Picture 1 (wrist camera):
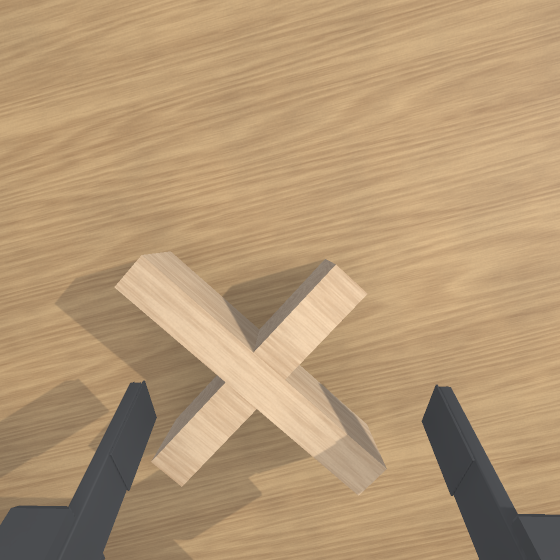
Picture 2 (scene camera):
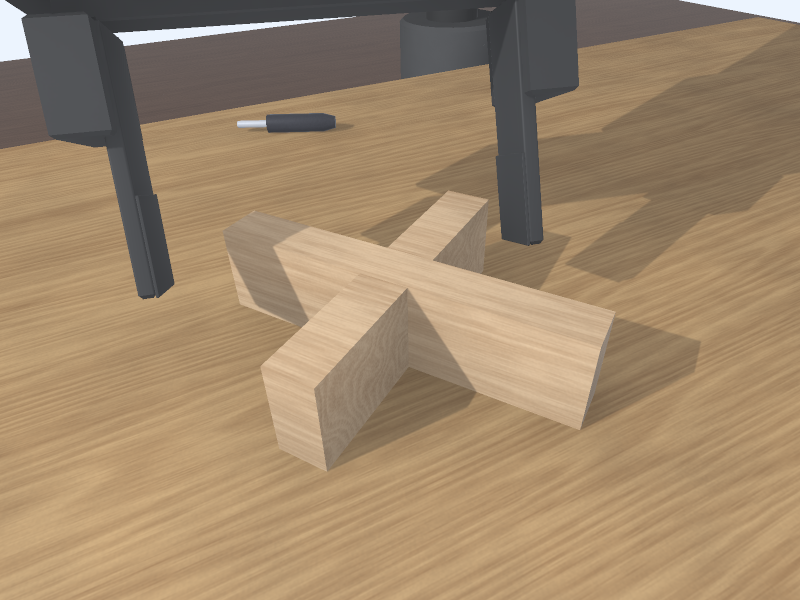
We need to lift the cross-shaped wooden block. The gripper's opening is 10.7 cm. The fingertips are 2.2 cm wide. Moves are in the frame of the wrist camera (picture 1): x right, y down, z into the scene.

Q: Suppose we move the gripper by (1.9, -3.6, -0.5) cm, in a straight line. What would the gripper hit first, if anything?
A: The cross-shaped wooden block

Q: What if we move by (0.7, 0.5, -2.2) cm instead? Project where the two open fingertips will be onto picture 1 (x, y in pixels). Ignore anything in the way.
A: (144, 439) and (480, 444)

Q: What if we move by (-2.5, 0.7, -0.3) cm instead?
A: (84, 421) and (366, 425)

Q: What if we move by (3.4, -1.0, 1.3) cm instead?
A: (243, 365) and (494, 368)
